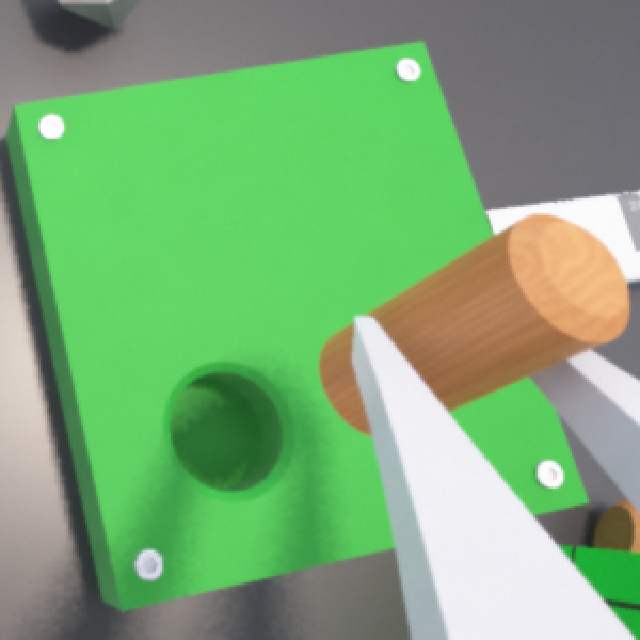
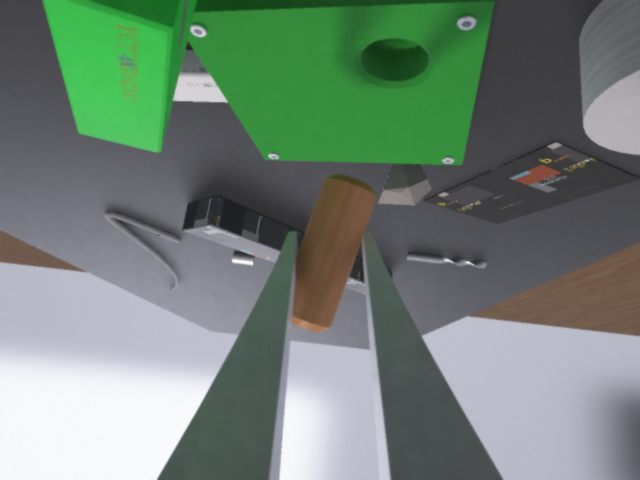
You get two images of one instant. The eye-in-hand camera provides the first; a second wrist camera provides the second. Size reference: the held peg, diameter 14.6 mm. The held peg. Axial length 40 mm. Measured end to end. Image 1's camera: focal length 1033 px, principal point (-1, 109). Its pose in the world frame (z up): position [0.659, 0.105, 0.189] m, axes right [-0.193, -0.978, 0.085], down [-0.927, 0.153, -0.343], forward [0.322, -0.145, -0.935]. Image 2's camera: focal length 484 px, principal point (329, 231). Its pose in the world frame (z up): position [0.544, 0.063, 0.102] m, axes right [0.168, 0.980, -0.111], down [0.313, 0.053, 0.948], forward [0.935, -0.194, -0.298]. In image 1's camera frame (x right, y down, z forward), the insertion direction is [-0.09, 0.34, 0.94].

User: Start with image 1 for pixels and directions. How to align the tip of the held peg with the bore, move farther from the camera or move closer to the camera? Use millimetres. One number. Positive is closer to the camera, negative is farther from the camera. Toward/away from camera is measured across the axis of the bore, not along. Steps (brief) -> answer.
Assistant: Image 1: tip at (359, 386), bore at (229, 430)
Image 2: tip at (353, 181), bore at (393, 65)
Let g be the gap along the axis, d the offset away from image 1's camera, and s the offset downward in image 1
s ≈ -2.3 mm
In image 1 it looks 18.0 mm out along the axis: 0.29 g + 0.96 d + 0.02 s = 18.0
In image 2 it looks 29.3 mm out along the axis: 0.8 g + 0.06 d - 0.6 s = 29.3
Solving: g = 34.3 mm, d = 8.4 mm
Final answer: 8.4
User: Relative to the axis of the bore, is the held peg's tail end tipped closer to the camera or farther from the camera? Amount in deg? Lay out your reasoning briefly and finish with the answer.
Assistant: Tip at (359, 386)
30 mm back along its center line: (518, 302)
If it were straight, that would be at (475, 360)
The difference has a component of 68.1 px farther from the camera
At about 8.56 px/mm, that's 68.1 / 8.56 = 8.0 mm
Its tail end leans asin(8.0 / 30) = 15° that way, so its tip points closer to the camera
Final answer: 15° farther
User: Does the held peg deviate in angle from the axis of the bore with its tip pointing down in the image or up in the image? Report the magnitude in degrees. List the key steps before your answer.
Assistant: Tip at (359, 386)
30 mm back along its center line: (518, 302)
If it were straight, that would be at (475, 360)
The difference has a component of 49.7 px up in the image
At about 9.74 px/mm, that's 49.7 / 9.74 = 5.1 mm
Its tail end leans asin(5.1 / 30) = 10° that way, so its tip points down in the image
Final answer: 10° down
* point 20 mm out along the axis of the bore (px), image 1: (269, 423)
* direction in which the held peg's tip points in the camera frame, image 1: [-0.31, 0.52, 0.79]
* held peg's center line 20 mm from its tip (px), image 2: (327, 253)
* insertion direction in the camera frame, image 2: [0.11, -0.95, 0.30]
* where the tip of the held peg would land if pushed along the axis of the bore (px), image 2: (364, 71)
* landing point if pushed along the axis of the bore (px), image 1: (273, 405)
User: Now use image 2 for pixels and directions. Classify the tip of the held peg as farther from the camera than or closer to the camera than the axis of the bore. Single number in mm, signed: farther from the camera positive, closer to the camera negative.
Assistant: 3.4
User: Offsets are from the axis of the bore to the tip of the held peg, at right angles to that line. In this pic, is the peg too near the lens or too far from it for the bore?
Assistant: Too far
